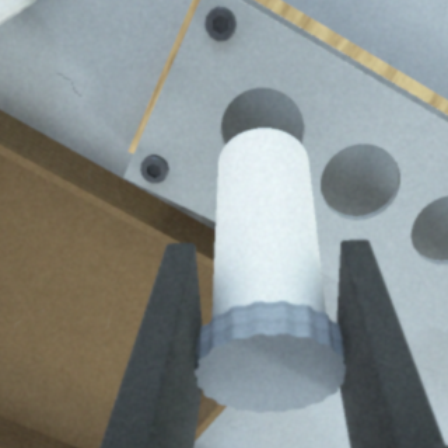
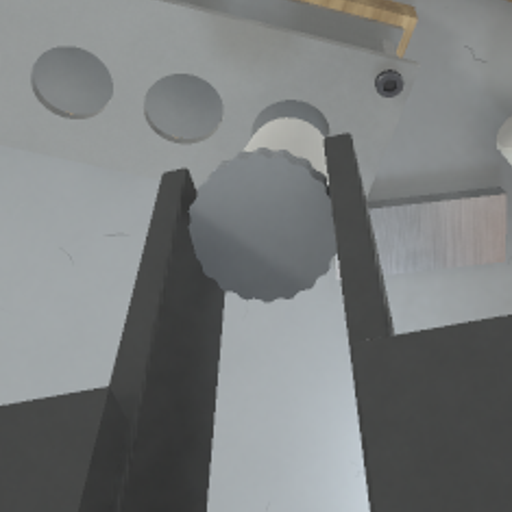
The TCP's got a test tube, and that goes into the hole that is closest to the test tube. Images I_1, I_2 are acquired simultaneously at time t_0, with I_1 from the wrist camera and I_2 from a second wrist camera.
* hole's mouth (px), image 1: (262, 131)
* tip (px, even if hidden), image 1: (263, 163)
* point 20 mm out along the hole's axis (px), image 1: (262, 159)
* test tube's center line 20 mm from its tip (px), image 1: (266, 235)
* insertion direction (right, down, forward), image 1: [0.00, -0.49, 0.87]
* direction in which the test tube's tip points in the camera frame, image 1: [-0.02, -0.77, 0.64]
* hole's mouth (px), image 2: (290, 134)
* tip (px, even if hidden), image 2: (288, 157)
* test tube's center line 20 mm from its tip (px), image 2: (280, 181)
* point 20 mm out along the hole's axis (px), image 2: (292, 183)
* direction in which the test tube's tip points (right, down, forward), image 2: [0.10, -0.16, 0.98]
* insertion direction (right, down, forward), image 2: [0.00, -0.49, 0.87]
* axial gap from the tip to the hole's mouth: 14.1 mm
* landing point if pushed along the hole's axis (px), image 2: (287, 125)
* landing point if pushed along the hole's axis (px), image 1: (263, 142)

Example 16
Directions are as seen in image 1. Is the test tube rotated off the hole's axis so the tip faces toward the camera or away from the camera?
toward

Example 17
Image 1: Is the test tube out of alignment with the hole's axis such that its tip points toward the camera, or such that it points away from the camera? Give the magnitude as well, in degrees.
20° toward

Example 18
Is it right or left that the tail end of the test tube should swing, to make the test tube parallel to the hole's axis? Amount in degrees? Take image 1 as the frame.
1° left

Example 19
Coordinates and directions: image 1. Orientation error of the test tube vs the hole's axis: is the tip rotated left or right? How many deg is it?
1° left

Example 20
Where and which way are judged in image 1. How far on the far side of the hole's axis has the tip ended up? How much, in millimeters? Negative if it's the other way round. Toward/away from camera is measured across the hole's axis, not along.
2.6

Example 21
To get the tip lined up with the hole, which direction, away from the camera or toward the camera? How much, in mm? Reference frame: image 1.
2.6 mm toward

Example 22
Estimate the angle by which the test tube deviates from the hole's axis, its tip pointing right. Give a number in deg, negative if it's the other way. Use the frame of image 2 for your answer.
5

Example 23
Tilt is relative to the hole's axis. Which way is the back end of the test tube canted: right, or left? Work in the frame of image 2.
It's canted left.
